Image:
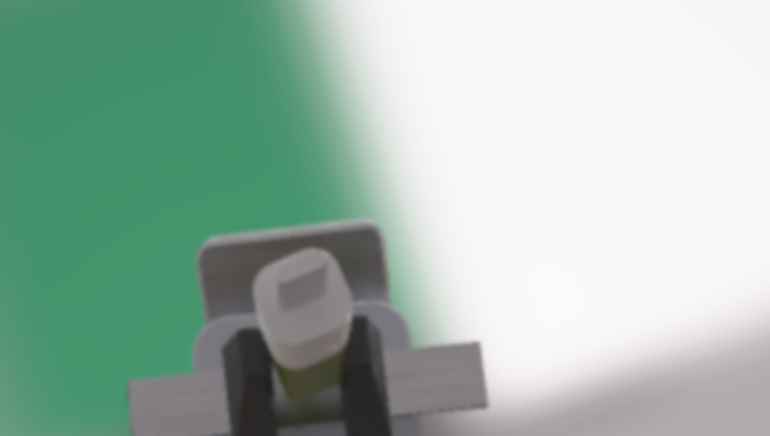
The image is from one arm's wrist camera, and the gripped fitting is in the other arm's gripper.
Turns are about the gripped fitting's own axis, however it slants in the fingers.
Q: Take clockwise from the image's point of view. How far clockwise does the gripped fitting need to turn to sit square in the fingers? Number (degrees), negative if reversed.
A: +17
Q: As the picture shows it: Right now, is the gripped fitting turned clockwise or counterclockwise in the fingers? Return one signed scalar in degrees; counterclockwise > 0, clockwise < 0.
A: +17
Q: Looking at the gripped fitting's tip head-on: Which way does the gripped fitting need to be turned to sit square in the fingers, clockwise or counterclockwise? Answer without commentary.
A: clockwise
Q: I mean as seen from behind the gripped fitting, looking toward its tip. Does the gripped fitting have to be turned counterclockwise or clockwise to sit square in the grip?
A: counterclockwise
